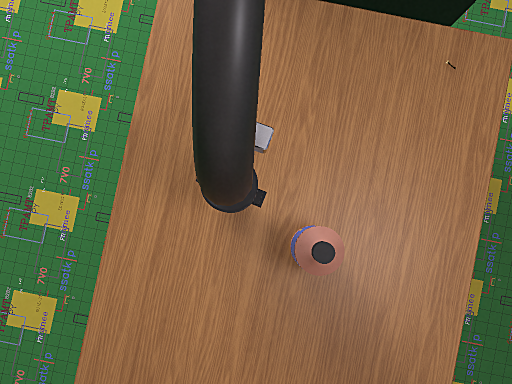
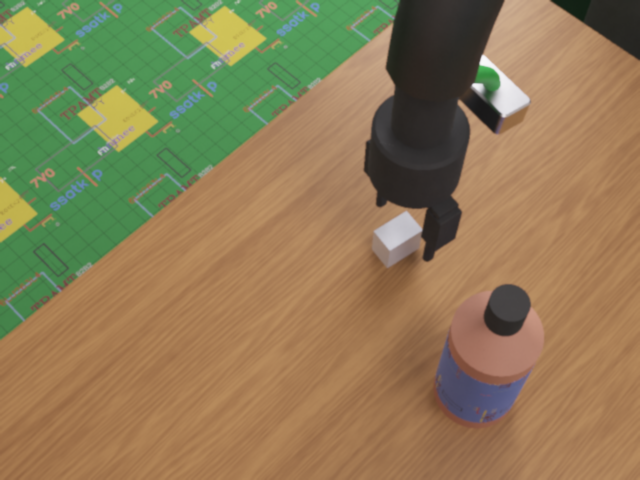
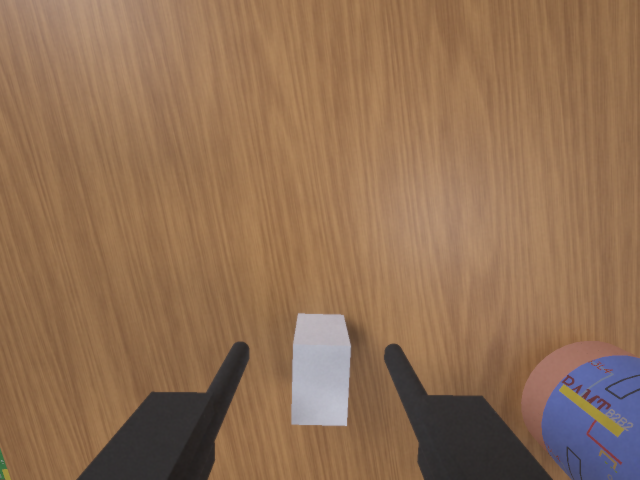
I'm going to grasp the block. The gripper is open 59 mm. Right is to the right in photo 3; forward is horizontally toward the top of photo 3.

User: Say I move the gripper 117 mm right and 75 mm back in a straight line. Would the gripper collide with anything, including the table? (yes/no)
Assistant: yes
